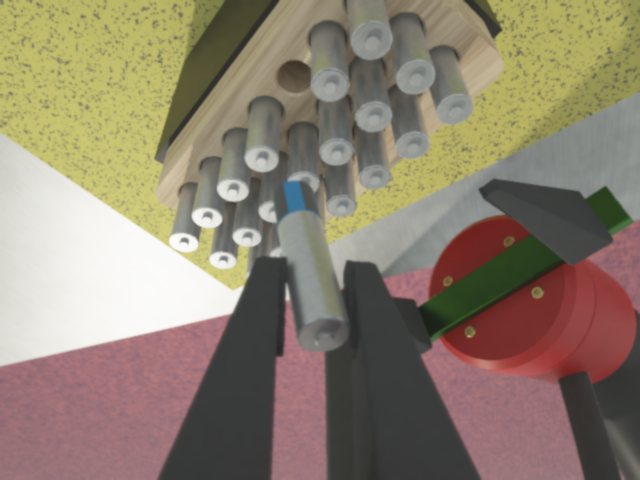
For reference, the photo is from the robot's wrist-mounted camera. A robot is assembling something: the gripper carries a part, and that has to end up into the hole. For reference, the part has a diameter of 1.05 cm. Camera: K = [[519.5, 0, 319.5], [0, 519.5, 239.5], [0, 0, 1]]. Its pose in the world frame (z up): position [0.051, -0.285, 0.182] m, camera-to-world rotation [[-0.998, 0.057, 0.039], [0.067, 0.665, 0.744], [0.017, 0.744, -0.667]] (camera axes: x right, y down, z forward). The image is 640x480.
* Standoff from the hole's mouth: 57.0 mm
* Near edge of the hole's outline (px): [295, 61]
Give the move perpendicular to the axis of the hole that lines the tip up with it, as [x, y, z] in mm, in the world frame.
[0.6, 1.2, 0.0]
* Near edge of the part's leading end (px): [293, 180]
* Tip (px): [293, 196]
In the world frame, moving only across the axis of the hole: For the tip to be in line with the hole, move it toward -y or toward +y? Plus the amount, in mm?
1.2 mm +y
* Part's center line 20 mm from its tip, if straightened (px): [292, 258]
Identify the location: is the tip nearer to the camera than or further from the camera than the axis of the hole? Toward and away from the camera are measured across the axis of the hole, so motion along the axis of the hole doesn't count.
Nearer
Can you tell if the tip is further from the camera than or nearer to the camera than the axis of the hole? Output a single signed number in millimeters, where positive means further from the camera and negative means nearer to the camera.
-1.2
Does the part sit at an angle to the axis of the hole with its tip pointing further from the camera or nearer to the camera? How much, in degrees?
7° further
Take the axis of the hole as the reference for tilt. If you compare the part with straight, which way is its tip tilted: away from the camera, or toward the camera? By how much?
Away from the camera, 7 degrees
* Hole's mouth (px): [295, 78]
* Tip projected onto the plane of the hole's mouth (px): [296, 75]
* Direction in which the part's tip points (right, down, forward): [-0.17, -0.65, 0.74]
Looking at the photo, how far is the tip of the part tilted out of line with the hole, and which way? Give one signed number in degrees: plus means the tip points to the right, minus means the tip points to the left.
-8°
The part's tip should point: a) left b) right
b
